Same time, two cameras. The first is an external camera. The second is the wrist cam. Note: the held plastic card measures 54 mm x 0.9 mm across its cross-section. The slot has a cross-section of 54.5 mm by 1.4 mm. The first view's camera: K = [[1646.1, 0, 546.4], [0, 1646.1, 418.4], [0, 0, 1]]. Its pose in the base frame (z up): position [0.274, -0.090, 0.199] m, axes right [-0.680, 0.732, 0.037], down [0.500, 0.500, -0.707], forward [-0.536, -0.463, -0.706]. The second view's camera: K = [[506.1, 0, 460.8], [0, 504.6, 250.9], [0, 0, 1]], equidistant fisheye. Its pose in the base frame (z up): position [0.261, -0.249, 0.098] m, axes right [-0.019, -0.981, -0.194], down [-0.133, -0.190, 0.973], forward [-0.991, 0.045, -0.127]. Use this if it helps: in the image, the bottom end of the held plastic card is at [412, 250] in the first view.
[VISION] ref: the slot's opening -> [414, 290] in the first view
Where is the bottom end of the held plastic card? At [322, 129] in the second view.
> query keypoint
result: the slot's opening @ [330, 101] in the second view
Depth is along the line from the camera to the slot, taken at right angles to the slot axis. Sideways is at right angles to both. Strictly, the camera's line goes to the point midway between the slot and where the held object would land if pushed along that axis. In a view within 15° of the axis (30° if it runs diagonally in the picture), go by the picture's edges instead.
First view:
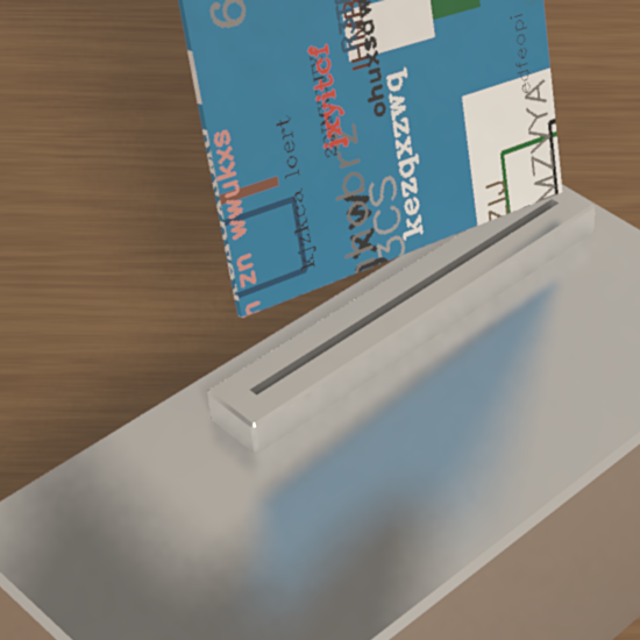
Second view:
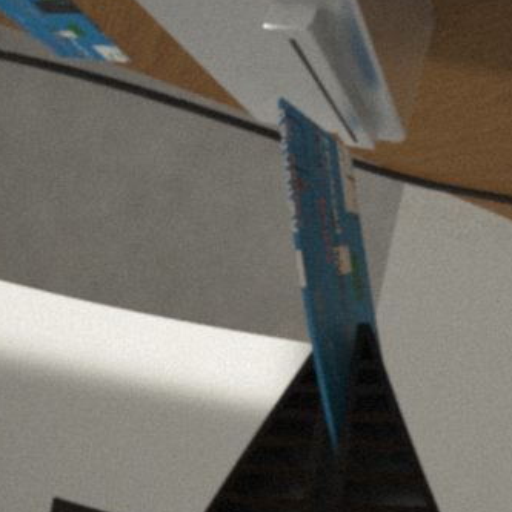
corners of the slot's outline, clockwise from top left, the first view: [255, 385], [547, 201], [554, 206], [262, 391]
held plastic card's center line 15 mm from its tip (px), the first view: [396, 135]
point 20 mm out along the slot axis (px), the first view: [411, 165]
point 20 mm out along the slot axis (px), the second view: [307, 187]
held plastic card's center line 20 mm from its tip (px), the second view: [334, 220]
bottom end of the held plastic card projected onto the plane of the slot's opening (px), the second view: [330, 101]
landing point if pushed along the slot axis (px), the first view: [413, 290]
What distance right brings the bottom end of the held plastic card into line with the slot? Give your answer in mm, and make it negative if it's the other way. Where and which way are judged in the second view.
0.0
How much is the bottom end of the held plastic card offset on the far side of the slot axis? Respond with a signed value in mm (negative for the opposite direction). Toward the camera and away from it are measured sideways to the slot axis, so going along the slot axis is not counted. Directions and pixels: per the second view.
-0.1
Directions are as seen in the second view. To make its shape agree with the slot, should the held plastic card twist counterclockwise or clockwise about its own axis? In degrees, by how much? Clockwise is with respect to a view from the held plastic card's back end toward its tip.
1° counterclockwise
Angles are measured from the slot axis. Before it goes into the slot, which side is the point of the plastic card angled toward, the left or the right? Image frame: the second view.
It's angled toward the left.
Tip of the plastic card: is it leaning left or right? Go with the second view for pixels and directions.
Left.
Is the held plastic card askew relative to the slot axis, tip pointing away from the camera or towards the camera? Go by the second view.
towards
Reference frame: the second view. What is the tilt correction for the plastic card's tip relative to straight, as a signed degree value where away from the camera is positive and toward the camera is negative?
+2°
